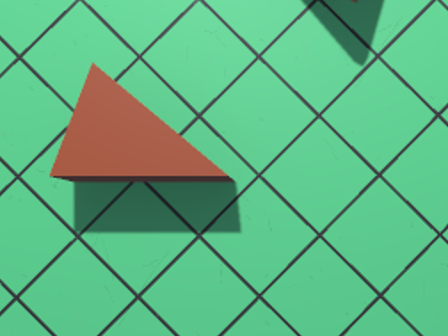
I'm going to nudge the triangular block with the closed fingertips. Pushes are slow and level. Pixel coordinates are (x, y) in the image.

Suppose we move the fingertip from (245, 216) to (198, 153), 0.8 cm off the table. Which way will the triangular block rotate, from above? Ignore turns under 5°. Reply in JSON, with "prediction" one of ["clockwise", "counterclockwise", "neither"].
{"prediction": "counterclockwise"}
